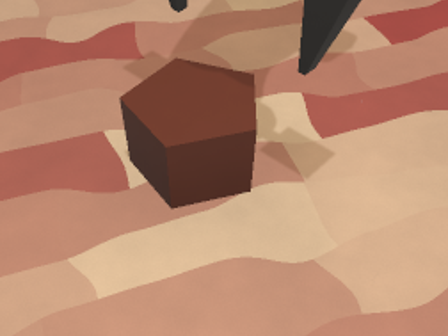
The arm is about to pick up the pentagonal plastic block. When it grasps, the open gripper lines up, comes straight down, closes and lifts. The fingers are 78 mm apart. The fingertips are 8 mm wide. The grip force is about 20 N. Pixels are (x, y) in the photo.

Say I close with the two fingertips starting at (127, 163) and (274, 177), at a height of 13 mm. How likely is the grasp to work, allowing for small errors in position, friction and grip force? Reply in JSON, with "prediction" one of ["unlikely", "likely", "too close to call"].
{"prediction": "too close to call"}
